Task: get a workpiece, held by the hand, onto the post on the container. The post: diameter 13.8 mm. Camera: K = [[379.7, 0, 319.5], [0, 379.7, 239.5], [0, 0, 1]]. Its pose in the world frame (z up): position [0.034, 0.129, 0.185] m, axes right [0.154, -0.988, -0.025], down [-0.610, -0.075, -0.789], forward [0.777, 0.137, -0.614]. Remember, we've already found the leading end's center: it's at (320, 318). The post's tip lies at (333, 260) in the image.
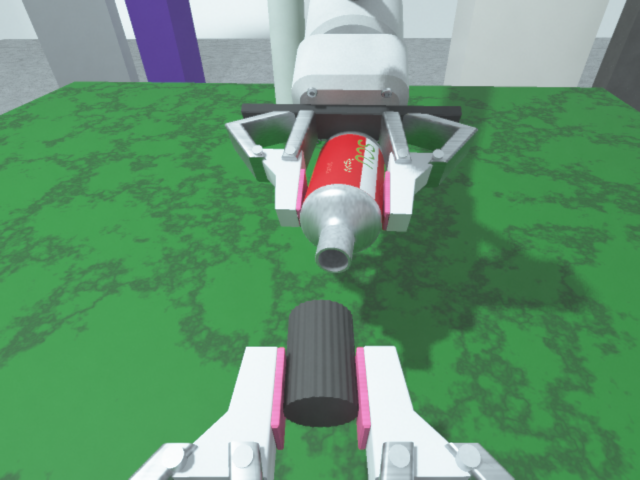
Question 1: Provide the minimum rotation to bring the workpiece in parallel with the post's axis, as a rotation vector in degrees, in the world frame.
[0, 3, -9]

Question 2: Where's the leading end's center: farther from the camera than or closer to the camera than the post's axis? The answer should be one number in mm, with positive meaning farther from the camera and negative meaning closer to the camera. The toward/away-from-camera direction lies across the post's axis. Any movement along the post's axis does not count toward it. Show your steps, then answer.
Leading end at (320, 318), post at (333, 260)
Gap along the axis ≈ 28.5 mm
Pushed straight on, it lands at (332, 257)
Its miss has a component of 3.0 px closer to the camera
Scale that way ≈ 1.93 px/mm
Offset = 3.0 / 1.93 = 1.6 mm
So: -1.6

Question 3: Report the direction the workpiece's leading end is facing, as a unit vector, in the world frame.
[0.98, 0.15, 0.10]

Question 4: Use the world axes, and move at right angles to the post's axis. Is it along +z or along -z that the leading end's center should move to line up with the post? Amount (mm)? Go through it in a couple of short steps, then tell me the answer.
Move right ≈ 0.5 mm, along [0.01, -0.99, -0.14]
Move farther from the camera ≈ 1.6 mm, along [0.05, 0.14, -0.99]
z: 0.5 × -0.14 + 1.6 × -0.99 = -1.7 mm
So: 1.7 mm -z

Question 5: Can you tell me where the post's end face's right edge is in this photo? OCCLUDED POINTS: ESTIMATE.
(351, 264)

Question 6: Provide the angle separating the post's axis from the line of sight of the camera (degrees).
44

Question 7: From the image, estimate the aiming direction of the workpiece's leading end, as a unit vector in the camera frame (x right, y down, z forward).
[0.00, -0.69, 0.72]

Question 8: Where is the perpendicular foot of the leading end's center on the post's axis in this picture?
(321, 322)

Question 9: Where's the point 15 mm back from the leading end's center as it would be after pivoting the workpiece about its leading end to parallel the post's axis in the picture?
(312, 360)
